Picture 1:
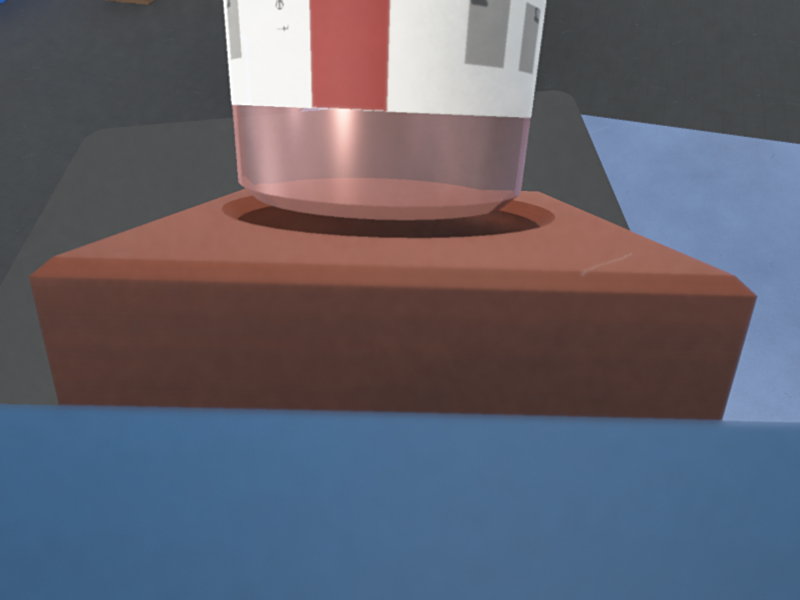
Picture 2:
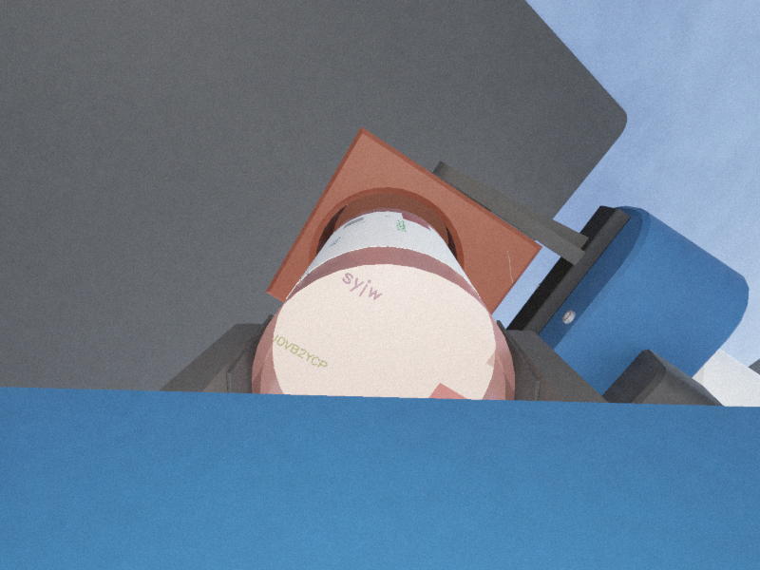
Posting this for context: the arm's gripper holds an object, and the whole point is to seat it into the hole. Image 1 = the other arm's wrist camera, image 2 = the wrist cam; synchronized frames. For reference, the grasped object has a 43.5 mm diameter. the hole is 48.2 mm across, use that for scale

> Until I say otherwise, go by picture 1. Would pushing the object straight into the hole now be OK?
Not yet. Swing the object's tail end 2 degrees away from the camera, pivoting on its leading end. Then push it straight in.
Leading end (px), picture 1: (381, 194)
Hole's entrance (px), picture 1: (390, 205)
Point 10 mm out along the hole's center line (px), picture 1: (391, 141)
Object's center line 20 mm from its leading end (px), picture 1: (385, 55)
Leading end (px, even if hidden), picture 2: (385, 273)
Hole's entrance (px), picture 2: (385, 266)
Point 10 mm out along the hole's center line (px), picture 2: (384, 273)
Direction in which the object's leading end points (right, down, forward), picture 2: [0.01, -0.28, 0.96]
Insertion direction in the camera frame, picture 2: [0.05, -0.27, 0.96]
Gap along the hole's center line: 1.9 mm
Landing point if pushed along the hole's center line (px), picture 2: (385, 271)
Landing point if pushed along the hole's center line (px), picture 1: (381, 206)
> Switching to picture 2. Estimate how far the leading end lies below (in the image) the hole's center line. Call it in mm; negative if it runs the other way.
+1.7
